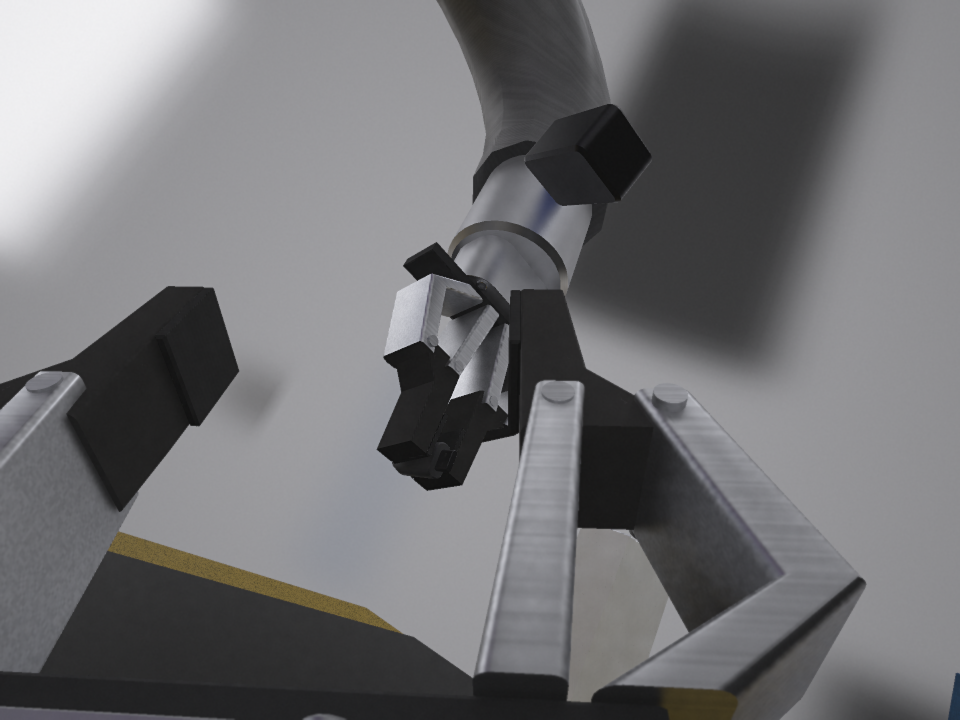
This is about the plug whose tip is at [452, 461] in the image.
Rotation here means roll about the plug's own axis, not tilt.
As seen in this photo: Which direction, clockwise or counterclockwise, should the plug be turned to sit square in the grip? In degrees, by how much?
10° clockwise

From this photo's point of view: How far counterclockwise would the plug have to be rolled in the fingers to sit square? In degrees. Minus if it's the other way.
-10
